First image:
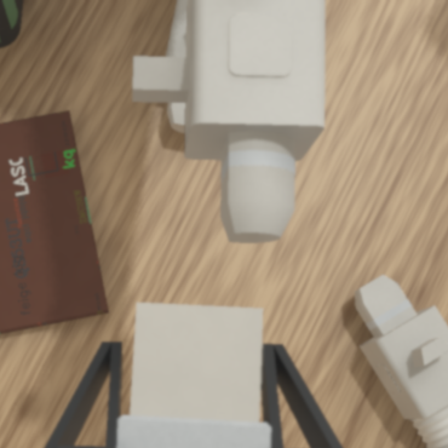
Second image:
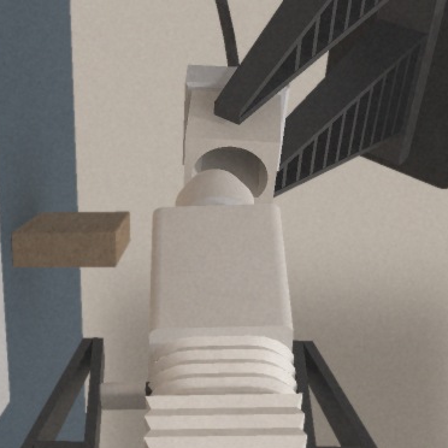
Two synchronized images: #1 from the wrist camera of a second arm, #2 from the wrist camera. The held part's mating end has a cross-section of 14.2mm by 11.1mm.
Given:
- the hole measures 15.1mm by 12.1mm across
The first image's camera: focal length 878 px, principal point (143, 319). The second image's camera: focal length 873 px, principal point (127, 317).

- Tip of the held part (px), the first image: (249, 238)
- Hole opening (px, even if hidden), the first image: (198, 316)
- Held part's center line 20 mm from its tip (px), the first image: (250, 114)
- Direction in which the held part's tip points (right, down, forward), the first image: [-0.02, 1.00, -0.08]
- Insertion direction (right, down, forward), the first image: [-0.06, 0.98, -0.17]
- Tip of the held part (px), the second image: (213, 190)
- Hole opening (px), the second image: (229, 177)
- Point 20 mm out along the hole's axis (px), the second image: (223, 245)
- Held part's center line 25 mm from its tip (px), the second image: (217, 291)
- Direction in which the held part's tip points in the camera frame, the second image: [0.04, -0.76, 0.65]
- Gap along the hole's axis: 13.5 mm
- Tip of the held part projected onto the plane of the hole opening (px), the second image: (218, 145)
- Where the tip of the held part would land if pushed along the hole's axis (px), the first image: (246, 321)
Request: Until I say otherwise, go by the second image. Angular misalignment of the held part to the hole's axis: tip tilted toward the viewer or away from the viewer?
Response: Toward
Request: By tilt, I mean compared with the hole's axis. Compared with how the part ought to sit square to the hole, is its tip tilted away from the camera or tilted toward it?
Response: Toward it
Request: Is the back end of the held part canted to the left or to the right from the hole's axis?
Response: Right
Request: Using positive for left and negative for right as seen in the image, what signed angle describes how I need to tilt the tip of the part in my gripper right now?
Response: -5°
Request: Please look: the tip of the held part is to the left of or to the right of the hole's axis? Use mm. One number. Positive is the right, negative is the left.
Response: -2.7
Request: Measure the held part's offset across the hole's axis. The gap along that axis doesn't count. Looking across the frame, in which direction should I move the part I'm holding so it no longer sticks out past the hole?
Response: To the right.
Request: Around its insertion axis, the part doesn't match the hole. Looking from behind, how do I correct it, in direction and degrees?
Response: Clockwise by 3°
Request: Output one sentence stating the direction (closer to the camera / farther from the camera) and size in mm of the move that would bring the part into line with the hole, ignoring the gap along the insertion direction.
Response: Move it 7.5 mm farther from the camera.
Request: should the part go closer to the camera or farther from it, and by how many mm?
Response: farther from the camera, 7.5 mm
